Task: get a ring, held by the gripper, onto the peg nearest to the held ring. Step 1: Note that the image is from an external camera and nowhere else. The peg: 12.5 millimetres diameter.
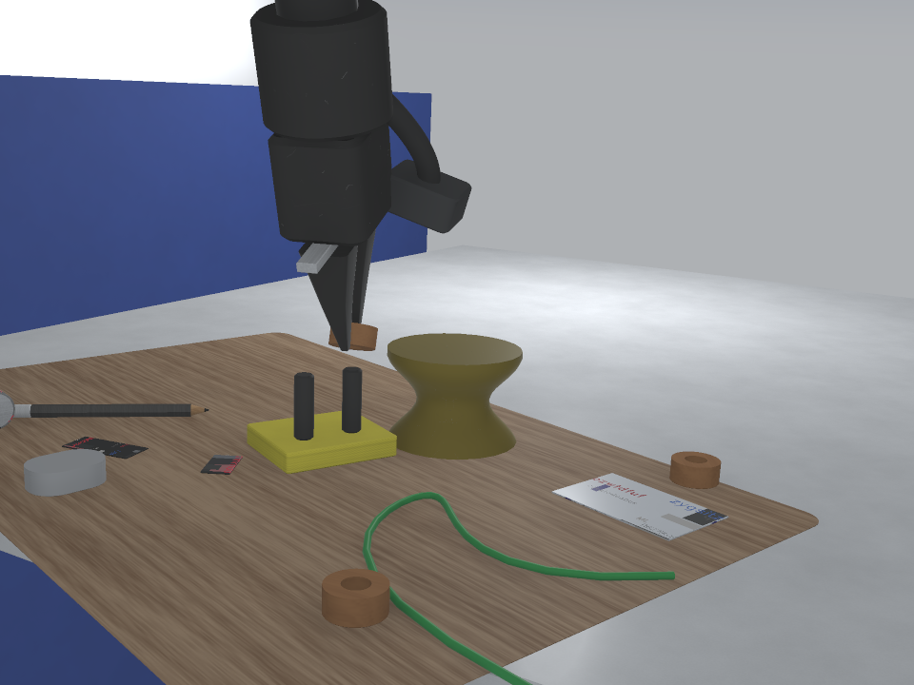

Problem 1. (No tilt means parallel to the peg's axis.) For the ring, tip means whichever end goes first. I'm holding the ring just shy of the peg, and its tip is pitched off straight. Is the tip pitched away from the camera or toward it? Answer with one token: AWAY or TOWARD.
TOWARD
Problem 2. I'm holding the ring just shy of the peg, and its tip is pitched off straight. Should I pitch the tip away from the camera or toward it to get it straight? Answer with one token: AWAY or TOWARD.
AWAY
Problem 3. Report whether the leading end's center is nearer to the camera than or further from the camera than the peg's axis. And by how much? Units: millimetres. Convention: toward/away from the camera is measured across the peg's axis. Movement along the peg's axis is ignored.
Can't tell exactly from this view: probably between 2.0 mm nearer and 9.0 mm further. I'd look again from closer, or from another side.
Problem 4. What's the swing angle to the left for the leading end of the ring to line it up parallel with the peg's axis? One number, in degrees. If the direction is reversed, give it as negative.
-6
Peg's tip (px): [352, 368]
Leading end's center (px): [351, 347]
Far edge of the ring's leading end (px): [350, 349]
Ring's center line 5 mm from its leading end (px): [352, 339]
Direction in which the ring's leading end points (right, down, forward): [-0.11, 0.99, -0.13]
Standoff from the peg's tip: 12.6 mm
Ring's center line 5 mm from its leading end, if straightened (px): [352, 339]
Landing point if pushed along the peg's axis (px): [351, 366]
